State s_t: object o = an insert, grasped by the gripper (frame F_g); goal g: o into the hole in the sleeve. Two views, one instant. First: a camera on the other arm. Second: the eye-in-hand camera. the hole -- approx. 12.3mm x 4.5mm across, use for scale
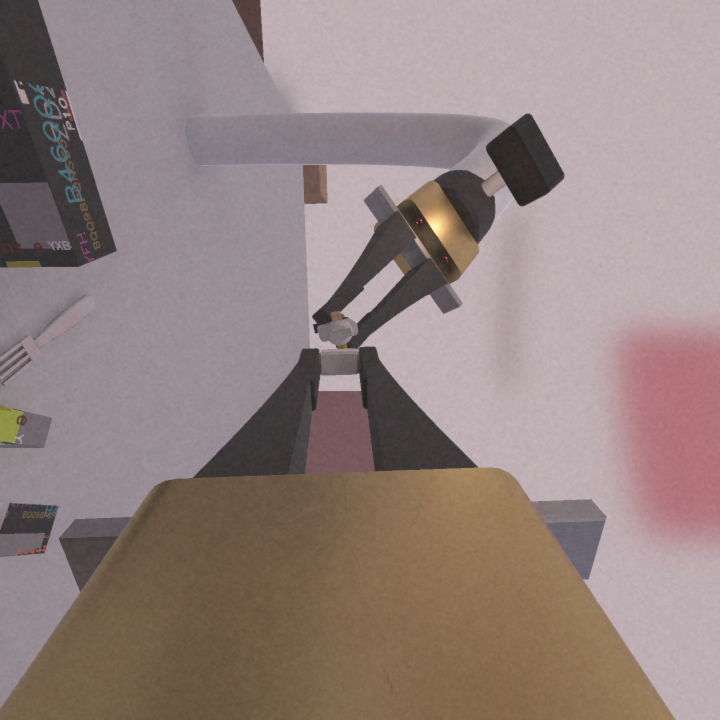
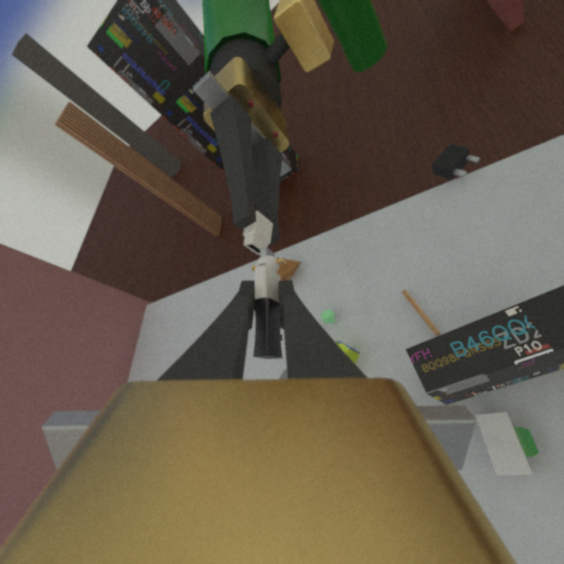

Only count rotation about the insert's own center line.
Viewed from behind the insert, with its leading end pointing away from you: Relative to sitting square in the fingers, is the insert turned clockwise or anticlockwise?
Anticlockwise
